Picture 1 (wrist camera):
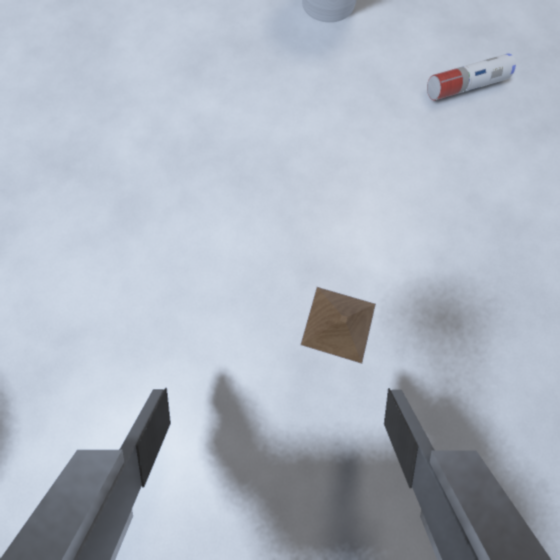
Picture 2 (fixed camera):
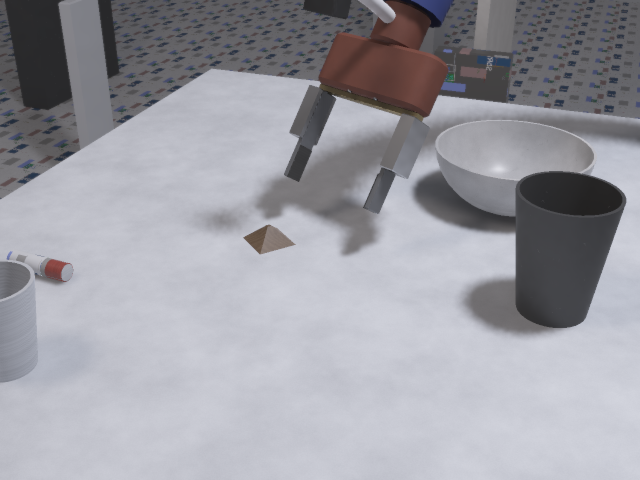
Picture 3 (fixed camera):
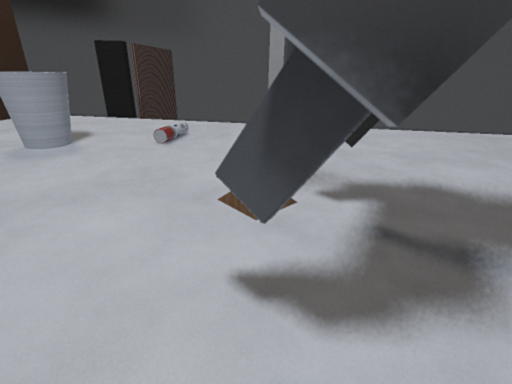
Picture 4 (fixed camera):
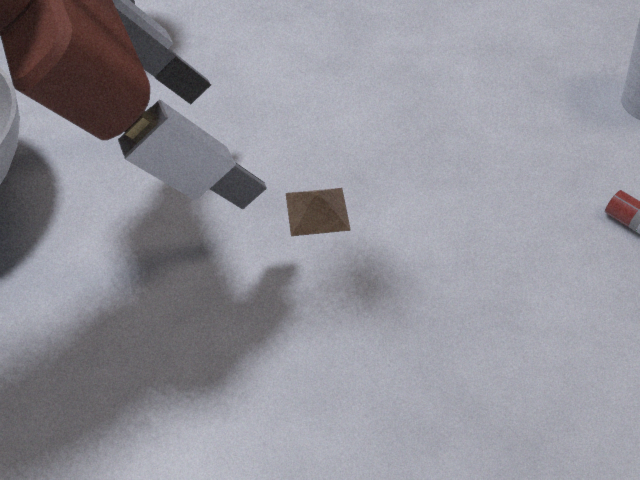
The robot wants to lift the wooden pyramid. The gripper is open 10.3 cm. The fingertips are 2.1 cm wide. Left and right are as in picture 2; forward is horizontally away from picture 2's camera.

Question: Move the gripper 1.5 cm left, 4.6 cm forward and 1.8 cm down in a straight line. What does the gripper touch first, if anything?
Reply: Nothing
